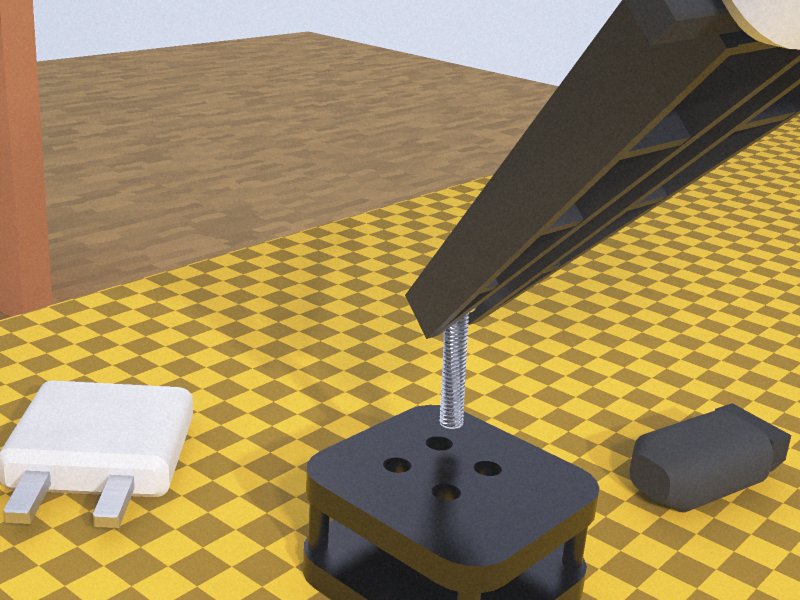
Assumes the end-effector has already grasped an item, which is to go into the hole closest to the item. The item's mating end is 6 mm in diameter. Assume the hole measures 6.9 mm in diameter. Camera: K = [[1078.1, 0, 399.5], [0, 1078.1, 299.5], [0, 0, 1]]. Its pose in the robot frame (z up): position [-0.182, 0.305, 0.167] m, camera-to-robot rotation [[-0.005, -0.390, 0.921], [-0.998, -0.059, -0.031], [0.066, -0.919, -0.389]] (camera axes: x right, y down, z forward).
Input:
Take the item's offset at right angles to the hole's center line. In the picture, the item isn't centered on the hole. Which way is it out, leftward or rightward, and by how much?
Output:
Rightward, 3 mm
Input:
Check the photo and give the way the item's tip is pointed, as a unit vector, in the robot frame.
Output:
[0.02, -0.04, -1.00]
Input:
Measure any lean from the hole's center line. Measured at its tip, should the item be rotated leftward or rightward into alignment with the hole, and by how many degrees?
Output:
Leftward, 2°
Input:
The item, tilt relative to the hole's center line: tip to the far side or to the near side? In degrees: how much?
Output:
2 degrees to the far side
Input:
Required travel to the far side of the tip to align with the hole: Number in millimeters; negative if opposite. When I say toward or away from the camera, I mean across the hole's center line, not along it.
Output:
-1
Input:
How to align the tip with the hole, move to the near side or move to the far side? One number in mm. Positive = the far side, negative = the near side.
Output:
-1
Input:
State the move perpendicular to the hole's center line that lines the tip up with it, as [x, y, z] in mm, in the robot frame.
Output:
[-0.8, 2.6, 0.0]
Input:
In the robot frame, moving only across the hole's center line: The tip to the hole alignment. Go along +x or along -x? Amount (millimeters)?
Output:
1 mm -x
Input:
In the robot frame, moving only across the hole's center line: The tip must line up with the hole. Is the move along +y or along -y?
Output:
+y
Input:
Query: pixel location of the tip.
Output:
[451, 423]
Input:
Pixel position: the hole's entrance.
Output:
[439, 443]
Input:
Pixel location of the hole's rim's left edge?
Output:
[425, 441]
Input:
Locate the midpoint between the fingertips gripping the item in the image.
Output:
[442, 308]
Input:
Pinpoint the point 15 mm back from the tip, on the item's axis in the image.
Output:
[453, 370]
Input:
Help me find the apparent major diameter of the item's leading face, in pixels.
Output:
23
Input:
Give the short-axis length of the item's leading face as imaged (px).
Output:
12
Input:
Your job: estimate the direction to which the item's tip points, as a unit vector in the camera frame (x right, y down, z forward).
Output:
[-0.02, 0.91, 0.41]
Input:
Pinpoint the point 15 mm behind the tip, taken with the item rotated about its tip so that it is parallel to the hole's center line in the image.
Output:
[456, 369]
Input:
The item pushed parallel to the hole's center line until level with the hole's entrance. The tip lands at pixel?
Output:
[449, 442]
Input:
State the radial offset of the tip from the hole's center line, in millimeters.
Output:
3
